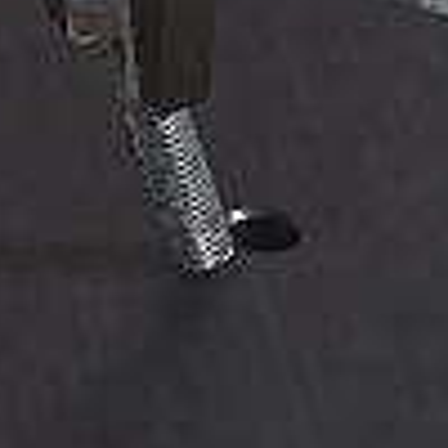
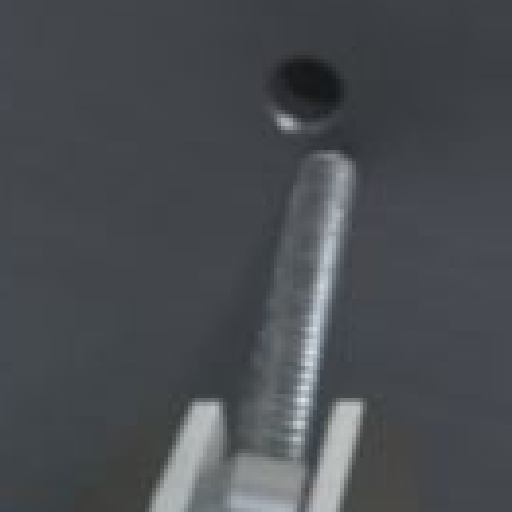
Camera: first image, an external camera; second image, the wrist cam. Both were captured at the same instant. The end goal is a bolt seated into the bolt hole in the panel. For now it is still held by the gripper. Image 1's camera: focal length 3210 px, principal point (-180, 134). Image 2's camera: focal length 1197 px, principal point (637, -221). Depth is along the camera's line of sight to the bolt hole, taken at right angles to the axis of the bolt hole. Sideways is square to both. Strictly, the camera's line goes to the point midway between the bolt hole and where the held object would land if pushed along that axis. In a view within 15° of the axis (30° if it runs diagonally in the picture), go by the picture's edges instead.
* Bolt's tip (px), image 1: (205, 251)
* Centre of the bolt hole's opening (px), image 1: (263, 230)
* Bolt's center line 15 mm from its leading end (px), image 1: (167, 142)
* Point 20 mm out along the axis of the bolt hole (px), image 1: (271, 56)
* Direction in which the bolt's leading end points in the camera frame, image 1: [0.32, 0.73, 0.61]
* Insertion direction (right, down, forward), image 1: [0.03, 0.86, 0.51]
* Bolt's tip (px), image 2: (328, 170)
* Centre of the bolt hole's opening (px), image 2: (305, 94)
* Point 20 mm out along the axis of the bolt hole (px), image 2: (250, 199)
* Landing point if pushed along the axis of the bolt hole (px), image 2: (330, 165)
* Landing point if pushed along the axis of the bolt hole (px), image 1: (204, 260)

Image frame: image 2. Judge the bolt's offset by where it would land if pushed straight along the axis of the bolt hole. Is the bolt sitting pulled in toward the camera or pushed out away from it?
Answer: Pushed out away from the camera, 6 mm.

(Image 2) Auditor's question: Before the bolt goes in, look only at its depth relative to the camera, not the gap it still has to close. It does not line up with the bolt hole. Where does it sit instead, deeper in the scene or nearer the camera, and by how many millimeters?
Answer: Deeper in the scene, 6 mm

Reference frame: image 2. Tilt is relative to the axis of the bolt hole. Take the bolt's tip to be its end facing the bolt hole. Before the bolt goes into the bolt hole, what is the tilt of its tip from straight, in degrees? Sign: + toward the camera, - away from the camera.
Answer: +17°

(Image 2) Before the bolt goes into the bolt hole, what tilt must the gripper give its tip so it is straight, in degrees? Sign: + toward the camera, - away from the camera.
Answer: -17°
